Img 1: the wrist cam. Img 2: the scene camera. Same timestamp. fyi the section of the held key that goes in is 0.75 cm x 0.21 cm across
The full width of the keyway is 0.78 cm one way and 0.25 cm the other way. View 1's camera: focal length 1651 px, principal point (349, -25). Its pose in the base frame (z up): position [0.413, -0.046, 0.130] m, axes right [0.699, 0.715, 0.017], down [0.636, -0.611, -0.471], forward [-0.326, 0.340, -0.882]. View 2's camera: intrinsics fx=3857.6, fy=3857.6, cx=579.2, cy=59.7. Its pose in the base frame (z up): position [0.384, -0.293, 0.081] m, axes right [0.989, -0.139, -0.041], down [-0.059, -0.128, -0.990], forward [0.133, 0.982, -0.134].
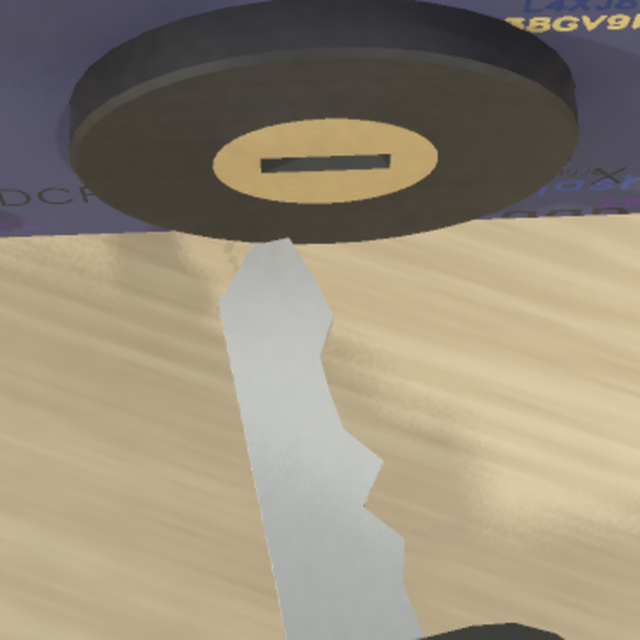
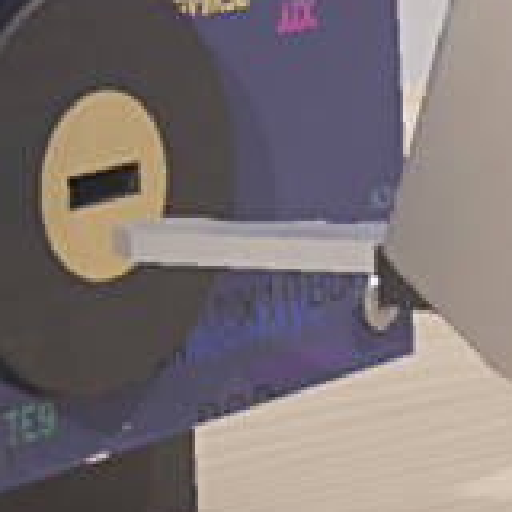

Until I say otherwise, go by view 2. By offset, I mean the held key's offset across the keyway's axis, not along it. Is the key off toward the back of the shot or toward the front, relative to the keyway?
Toward the front
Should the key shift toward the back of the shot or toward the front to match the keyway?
Toward the back
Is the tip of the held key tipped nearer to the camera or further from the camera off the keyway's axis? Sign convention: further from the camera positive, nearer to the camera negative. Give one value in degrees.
-11
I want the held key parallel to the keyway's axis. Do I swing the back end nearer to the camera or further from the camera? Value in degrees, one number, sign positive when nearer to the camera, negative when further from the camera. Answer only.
11
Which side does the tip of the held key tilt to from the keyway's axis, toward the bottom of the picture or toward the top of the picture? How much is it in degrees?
2° down
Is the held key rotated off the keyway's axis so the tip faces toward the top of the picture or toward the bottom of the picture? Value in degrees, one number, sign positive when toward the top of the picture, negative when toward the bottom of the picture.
-2
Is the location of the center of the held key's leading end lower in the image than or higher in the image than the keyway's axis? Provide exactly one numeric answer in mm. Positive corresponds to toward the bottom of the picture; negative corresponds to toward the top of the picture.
3.4
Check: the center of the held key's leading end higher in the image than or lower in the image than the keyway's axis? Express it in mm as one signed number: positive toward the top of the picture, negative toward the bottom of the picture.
-3.4
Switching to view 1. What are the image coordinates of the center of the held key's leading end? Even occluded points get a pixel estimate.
(270, 247)
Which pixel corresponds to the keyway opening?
(325, 163)
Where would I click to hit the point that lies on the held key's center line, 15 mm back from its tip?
(326, 498)
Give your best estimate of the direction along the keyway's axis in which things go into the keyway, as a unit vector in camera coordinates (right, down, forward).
[-0.05, -0.88, 0.47]
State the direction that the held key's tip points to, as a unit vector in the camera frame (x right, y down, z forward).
[-0.23, -0.86, 0.45]
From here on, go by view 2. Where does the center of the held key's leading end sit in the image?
(120, 235)
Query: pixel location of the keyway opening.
(104, 185)
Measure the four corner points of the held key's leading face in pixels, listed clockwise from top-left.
(111, 223), (127, 218), (128, 247), (112, 253)
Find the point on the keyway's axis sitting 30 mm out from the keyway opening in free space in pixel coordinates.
(448, 212)
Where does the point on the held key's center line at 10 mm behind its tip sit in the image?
(247, 241)
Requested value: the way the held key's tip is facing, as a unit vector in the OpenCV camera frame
[-0.92, -0.02, 0.39]
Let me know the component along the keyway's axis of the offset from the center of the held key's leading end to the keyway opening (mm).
4.2
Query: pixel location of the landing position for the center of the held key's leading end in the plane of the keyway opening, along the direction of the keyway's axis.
(74, 231)
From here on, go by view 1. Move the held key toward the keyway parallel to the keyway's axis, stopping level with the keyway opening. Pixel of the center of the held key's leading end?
(269, 181)
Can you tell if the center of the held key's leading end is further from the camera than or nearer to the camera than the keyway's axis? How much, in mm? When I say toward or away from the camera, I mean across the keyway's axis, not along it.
2.7 mm further
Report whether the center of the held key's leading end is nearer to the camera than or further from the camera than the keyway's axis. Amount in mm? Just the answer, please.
2.7 mm further
